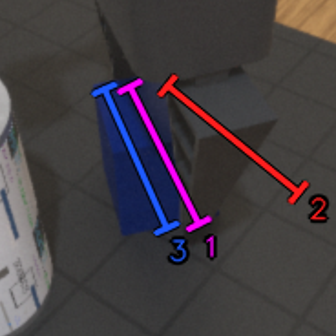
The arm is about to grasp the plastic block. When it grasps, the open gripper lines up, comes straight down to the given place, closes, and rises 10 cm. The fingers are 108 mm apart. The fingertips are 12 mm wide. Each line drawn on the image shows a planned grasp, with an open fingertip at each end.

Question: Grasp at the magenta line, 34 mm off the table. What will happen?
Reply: It's held firmly, and lifts cleanly.
